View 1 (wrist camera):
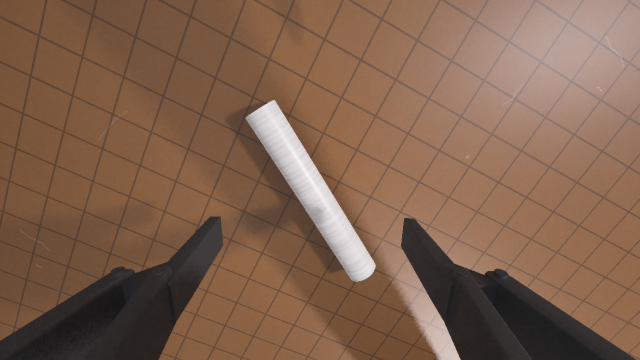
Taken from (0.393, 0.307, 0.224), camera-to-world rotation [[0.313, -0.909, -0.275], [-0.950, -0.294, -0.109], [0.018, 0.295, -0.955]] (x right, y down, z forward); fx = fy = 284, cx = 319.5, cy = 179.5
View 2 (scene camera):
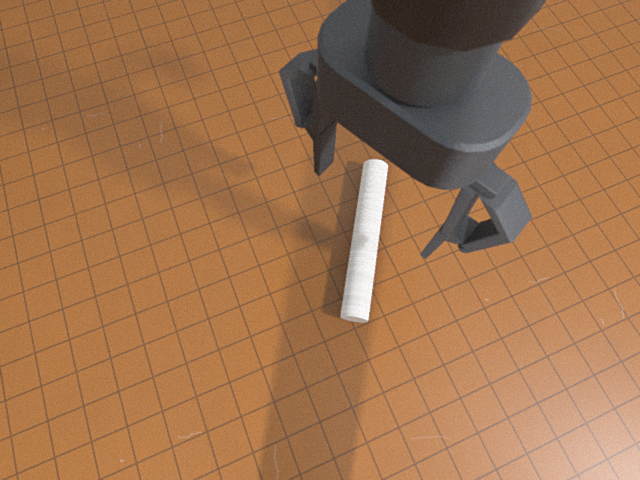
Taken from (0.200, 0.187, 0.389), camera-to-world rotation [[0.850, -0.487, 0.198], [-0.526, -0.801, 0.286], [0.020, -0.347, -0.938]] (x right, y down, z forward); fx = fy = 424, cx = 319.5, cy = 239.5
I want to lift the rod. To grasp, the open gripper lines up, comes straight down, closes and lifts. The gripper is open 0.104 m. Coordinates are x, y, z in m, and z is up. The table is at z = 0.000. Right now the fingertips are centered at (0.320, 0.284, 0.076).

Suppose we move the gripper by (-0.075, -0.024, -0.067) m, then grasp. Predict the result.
A finger catches its edge, and pushes it aside.

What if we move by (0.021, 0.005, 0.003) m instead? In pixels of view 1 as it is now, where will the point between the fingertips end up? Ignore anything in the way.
(316, 200)

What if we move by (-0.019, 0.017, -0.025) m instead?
(280, 231)

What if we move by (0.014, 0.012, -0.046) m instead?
(303, 180)

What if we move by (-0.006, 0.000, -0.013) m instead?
(310, 230)
